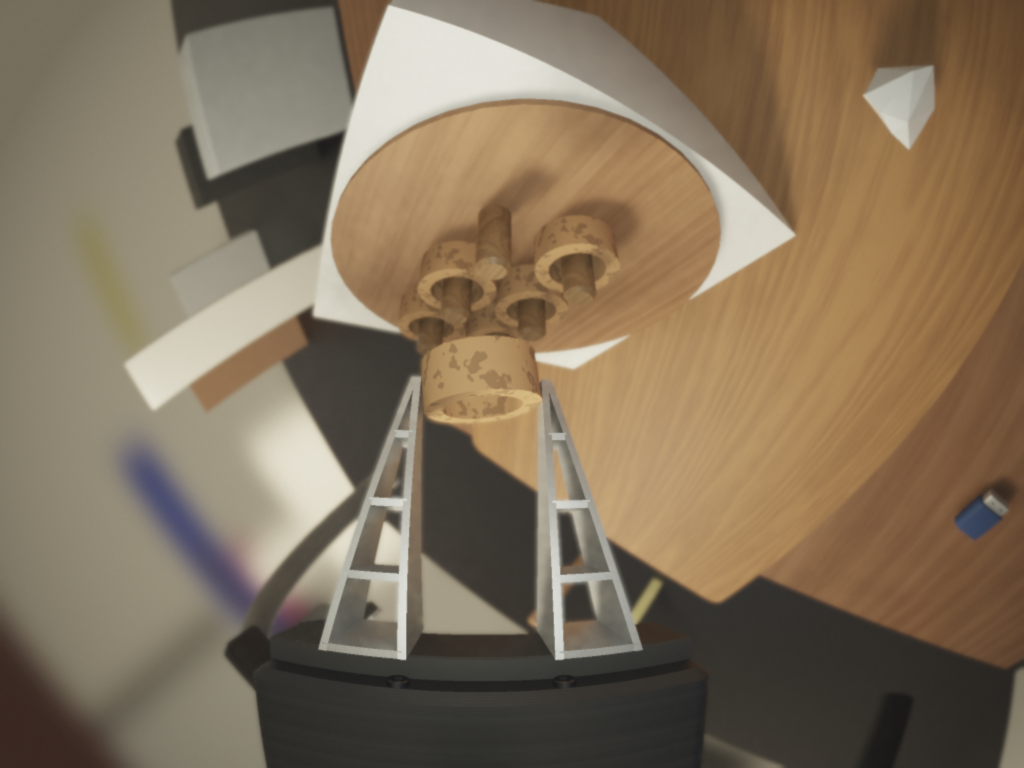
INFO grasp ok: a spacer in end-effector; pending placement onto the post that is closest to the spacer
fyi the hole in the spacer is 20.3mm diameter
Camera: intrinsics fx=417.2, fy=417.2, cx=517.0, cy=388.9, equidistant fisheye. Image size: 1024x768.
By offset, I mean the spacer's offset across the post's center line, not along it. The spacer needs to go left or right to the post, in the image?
Right
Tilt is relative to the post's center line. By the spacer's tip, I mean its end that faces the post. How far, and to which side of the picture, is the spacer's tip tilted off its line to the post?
6.8° to the left
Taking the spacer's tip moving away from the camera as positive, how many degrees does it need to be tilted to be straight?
1.7°
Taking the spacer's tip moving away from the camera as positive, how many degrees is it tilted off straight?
-1.7°
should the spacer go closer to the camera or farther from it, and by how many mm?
farther from the camera, 3.6 mm
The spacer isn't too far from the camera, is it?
No, it isn't.
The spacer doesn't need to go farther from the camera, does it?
Yes, it does.
